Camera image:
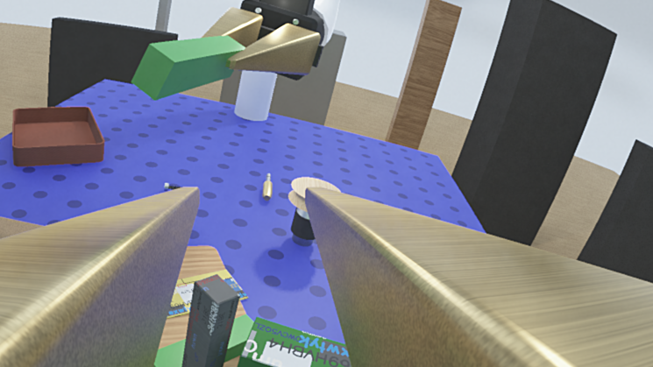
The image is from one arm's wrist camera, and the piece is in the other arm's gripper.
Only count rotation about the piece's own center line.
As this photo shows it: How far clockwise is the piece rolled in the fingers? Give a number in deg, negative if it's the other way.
17

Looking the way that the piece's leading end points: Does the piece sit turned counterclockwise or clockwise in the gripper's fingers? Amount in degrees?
counterclockwise, 17 deg
